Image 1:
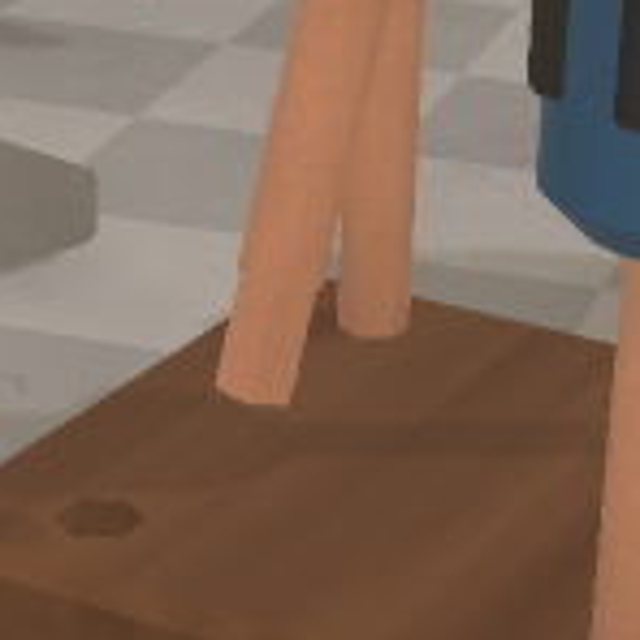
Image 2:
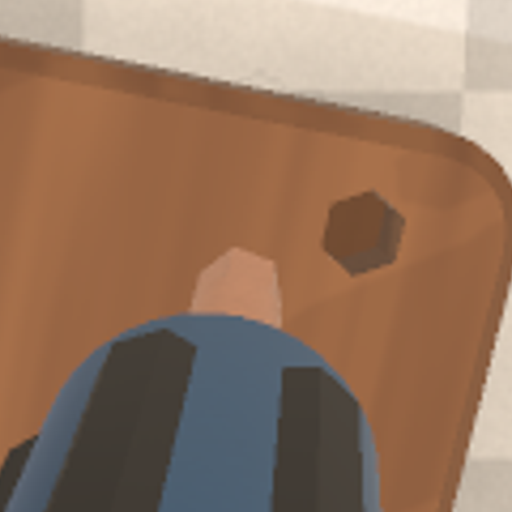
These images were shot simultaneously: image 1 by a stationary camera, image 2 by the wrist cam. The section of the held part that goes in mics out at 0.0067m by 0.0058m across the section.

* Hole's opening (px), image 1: (98, 517)
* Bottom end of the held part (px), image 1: (253, 391)
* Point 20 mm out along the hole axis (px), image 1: (97, 284)
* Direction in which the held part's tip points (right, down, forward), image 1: [-0.23, 0.88, 0.42]
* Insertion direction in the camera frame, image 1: [-0.05, 0.90, 0.44]
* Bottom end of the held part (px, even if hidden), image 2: (240, 287)
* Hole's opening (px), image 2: (363, 233)
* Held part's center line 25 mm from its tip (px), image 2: (224, 377)
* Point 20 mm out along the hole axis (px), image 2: (415, 275)
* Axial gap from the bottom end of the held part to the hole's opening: 12.1 mm
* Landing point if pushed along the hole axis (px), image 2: (220, 260)
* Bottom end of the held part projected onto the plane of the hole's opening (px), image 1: (250, 530)

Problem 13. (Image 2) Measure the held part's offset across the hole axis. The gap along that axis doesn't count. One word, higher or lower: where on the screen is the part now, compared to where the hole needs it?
lower

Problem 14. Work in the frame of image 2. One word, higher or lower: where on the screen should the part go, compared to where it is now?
higher

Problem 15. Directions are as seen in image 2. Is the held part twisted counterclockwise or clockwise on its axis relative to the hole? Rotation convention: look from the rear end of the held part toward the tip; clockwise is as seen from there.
Counterclockwise
